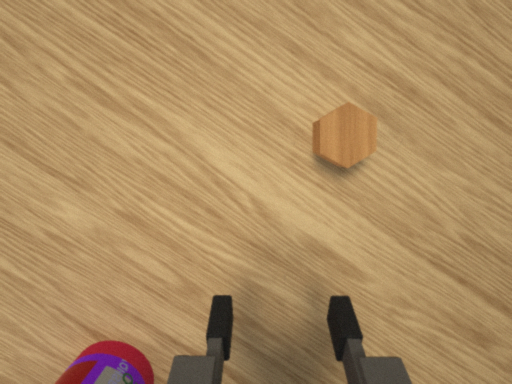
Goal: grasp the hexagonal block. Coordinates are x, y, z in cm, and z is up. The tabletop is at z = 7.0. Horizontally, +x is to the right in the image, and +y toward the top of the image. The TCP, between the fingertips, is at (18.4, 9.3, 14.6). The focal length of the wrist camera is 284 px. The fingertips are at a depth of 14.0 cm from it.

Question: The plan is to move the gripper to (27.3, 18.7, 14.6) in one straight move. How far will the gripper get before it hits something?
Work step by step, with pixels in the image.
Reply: Path of the gripper's tip: (280, 307) to (486, 110)
Height above the table: 7.6 cm to 7.6 cm
Nothing is in the way.
Answer: All the way
